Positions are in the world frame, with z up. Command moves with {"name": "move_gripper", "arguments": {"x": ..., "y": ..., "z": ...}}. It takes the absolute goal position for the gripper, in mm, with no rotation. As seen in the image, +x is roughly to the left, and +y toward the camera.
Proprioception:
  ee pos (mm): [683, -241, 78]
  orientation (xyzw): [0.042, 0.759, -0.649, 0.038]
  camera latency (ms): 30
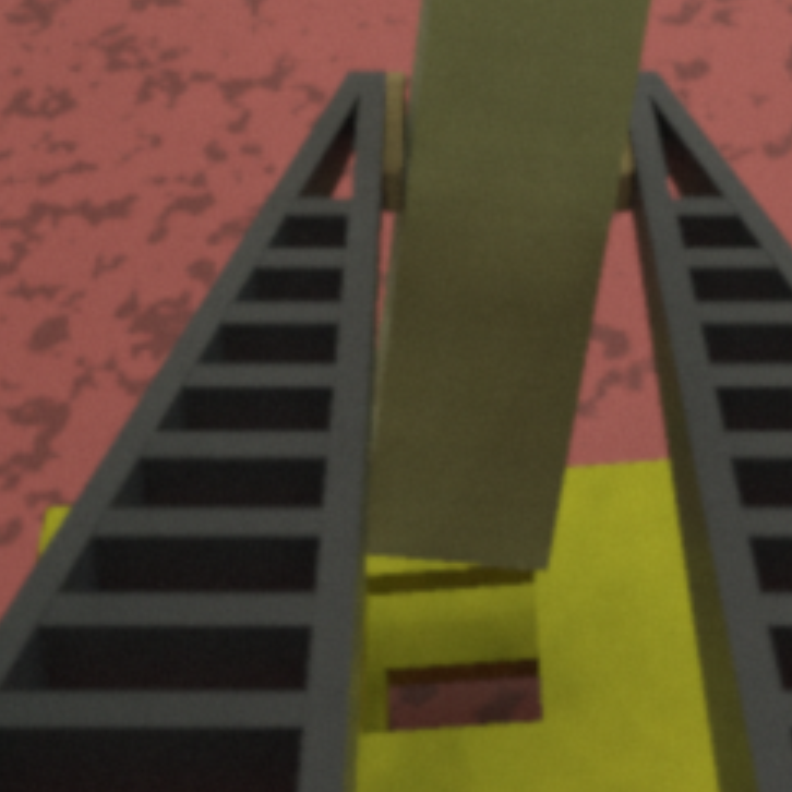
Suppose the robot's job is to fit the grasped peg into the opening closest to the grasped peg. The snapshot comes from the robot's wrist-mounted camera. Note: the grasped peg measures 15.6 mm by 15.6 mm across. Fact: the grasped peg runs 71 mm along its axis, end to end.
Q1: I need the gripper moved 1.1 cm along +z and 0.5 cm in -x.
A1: {"name": "move_gripper", "arguments": {"x": 678, "y": -241, "z": 89}}
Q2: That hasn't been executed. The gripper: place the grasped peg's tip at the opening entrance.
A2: {"name": "move_gripper", "arguments": {"x": 685, "y": -239, "z": 60}}
